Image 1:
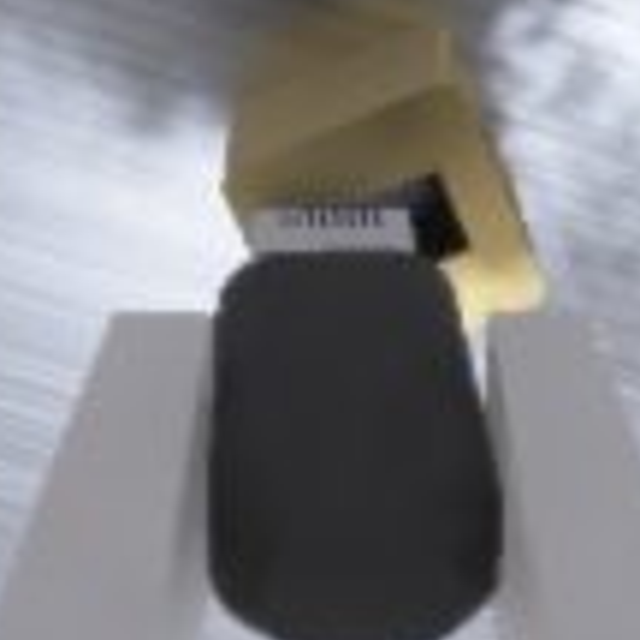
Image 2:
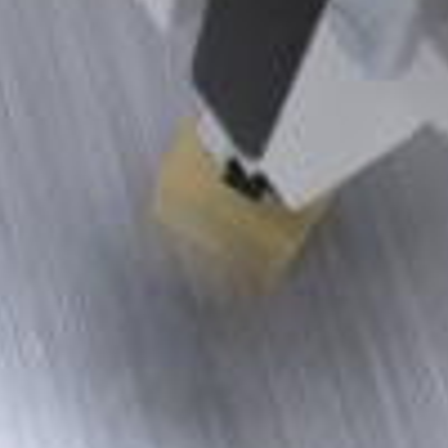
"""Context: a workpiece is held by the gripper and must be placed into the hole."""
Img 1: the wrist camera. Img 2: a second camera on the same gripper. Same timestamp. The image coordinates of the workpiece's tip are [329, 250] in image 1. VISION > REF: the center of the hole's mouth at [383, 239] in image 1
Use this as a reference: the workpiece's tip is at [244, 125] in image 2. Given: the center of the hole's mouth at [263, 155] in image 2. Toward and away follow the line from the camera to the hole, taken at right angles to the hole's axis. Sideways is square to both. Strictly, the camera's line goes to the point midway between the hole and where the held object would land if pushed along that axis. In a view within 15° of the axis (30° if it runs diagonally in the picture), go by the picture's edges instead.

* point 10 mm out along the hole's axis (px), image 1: [386, 286]
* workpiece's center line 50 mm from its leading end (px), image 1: [360, 585]
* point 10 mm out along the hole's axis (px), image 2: [273, 132]
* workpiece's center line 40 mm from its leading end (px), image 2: [288, 23]
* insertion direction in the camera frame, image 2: [0.00, 0.23, 0.97]
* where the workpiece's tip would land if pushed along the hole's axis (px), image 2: [243, 129]
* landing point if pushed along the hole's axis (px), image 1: [329, 241]
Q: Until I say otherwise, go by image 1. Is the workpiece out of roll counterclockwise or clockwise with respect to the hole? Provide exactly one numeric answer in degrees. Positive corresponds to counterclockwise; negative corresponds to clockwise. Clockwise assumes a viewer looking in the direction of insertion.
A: -24
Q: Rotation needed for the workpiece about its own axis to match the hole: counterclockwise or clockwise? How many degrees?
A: counterclockwise, 24°
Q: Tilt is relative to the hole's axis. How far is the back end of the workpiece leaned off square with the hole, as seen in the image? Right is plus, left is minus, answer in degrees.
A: 2°
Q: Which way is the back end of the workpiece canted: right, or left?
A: It's canted right.
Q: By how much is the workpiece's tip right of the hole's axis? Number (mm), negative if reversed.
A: -4.1
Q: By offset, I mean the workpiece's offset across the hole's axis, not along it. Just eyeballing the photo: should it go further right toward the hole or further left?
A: It should go further right.
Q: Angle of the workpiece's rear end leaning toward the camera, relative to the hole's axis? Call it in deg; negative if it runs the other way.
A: -1
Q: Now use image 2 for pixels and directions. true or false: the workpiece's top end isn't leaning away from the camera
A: true
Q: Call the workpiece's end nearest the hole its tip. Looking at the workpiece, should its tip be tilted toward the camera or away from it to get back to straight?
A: toward
